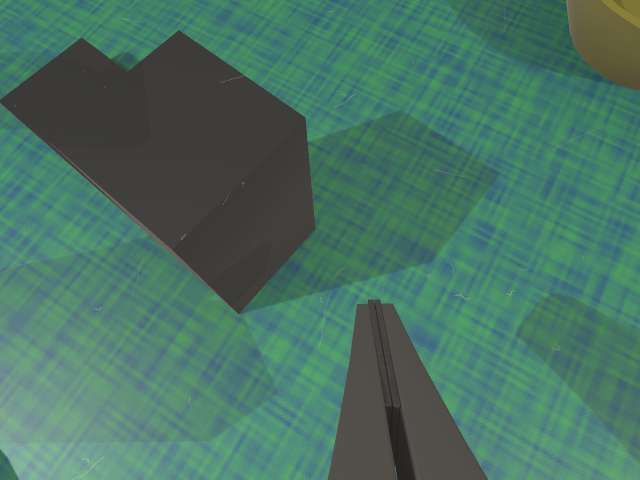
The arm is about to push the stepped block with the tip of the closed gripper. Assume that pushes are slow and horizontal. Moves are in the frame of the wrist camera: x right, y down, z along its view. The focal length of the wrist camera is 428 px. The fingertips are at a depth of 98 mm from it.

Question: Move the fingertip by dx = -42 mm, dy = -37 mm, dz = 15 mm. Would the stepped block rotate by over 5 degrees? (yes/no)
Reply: no

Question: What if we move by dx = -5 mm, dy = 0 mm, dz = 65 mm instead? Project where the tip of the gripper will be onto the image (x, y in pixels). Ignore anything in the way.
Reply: [338, 292]

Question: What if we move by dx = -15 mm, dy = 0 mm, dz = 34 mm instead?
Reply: [309, 304]

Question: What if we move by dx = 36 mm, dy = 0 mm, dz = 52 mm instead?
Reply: [457, 296]

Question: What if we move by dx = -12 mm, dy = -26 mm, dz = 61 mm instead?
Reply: [321, 223]

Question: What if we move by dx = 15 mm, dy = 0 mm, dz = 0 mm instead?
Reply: [438, 326]

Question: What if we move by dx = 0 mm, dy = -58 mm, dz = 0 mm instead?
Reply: [372, 73]
